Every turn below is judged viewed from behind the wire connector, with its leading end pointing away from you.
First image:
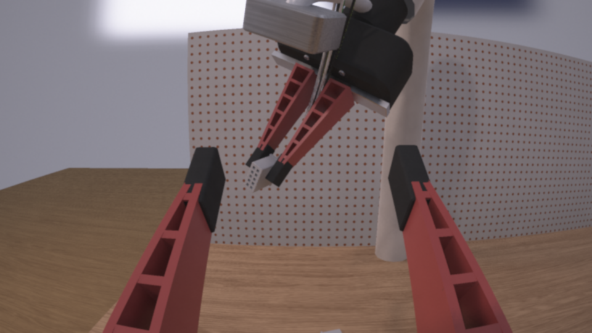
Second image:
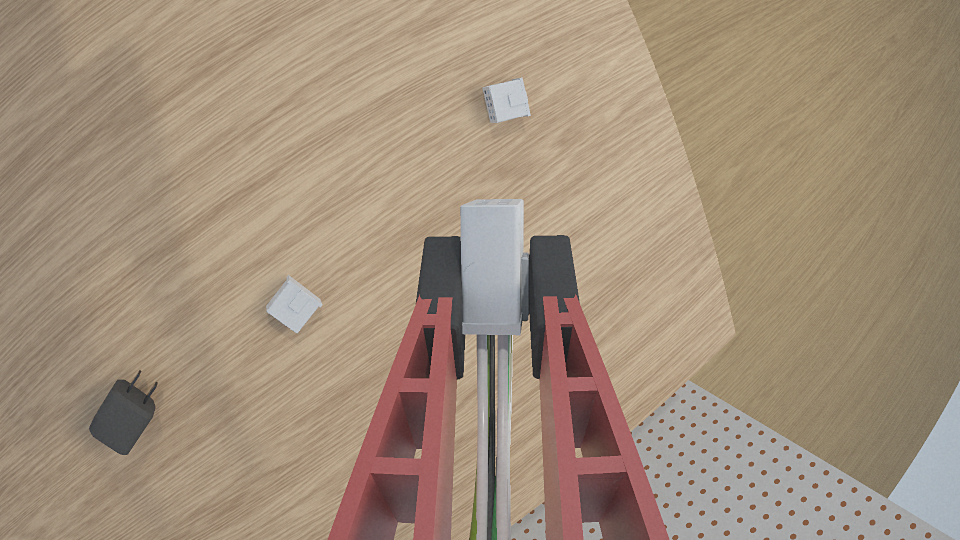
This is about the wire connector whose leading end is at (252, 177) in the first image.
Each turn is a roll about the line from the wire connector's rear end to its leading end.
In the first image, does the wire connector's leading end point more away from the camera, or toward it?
Toward
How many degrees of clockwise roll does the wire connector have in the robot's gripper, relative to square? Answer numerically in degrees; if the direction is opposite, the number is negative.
-5
